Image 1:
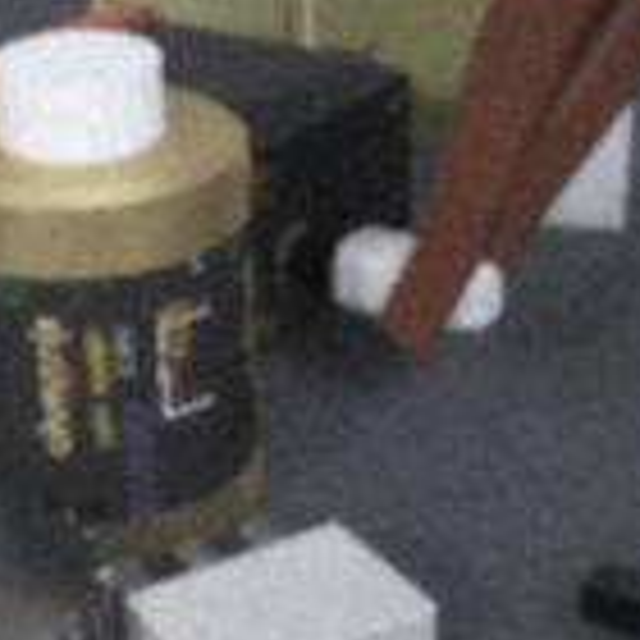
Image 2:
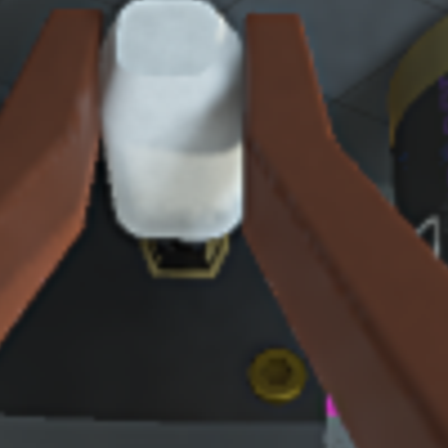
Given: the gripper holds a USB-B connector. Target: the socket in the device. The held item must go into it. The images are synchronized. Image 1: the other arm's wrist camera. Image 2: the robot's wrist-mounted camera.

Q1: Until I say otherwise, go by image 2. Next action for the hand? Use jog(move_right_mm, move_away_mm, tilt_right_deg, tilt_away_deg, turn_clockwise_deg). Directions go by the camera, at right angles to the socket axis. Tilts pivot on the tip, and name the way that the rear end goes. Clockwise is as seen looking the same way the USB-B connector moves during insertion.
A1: jog(0.0, 0.2, 0, 0, 0)
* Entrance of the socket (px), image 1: (294, 252)
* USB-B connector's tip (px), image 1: (299, 252)
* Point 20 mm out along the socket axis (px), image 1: (385, 275)
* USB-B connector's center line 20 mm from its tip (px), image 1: (391, 275)
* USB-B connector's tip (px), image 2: (184, 238)
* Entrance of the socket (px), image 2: (184, 241)
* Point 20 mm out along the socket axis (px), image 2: (178, 153)
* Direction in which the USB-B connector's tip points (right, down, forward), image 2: [-0.02, 0.65, 0.76]
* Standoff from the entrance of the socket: 1 mm
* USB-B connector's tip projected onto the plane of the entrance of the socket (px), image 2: (184, 242)
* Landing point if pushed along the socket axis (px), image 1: (294, 250)
